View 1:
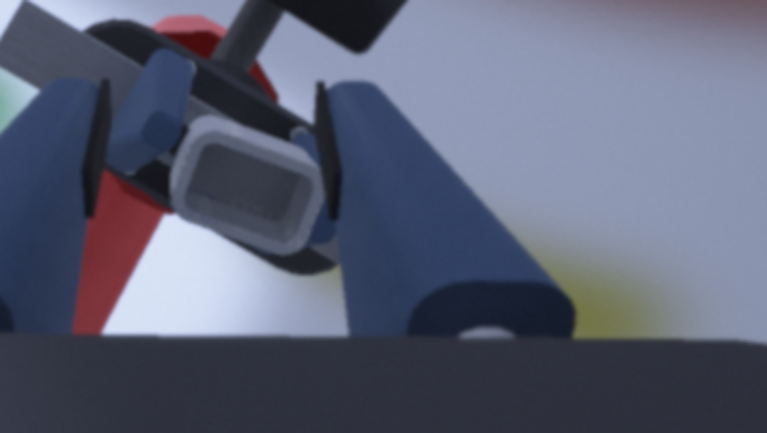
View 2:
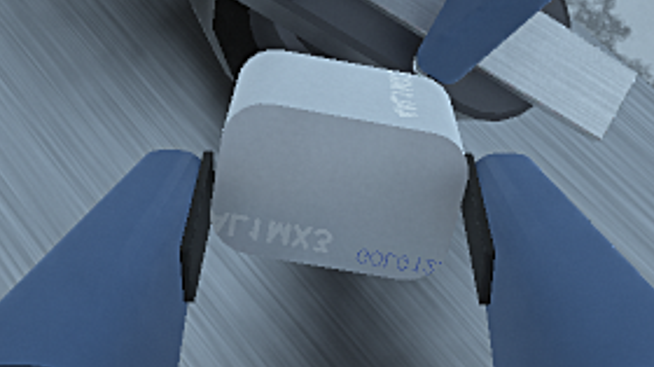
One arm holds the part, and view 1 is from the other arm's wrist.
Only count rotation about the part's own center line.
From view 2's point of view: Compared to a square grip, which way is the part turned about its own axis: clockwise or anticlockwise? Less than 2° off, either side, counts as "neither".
clockwise
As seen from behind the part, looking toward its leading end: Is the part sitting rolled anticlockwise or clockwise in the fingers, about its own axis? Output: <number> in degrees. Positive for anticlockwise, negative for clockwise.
-10
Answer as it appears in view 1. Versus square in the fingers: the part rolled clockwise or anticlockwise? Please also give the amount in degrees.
anticlockwise, 10°
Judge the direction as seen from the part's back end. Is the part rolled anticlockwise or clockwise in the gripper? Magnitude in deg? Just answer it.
clockwise, 10°
